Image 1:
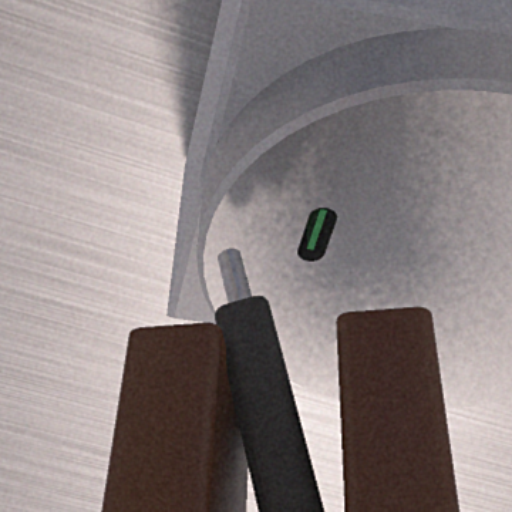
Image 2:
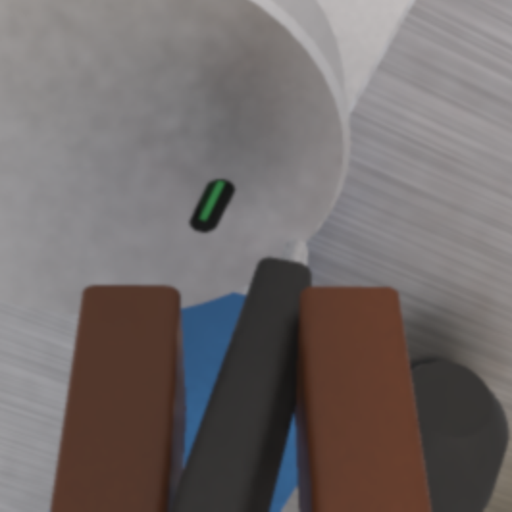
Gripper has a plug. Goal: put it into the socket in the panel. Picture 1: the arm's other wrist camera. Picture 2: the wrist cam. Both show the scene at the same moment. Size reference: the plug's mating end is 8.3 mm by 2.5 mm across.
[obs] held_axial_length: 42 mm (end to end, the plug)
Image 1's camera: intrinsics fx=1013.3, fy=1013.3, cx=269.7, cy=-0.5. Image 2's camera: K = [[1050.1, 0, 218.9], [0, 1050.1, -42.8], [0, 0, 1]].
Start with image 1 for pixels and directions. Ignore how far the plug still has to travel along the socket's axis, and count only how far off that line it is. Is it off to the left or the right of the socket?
left

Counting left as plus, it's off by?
9.4 mm

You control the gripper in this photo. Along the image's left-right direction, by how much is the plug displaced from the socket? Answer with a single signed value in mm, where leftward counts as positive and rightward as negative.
+9.4 mm

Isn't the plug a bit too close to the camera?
Yes

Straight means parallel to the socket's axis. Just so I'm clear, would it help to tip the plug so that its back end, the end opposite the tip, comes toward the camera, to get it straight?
Yes

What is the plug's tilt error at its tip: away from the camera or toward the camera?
The tip is off by 14° toward the camera.

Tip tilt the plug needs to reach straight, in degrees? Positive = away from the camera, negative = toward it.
+14°

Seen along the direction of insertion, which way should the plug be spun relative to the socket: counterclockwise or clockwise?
It should be spun clockwise.

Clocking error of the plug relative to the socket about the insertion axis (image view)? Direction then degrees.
CCW 20 deg

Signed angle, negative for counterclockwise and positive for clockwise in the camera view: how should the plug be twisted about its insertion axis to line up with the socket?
20°

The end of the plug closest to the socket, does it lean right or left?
It leans left.
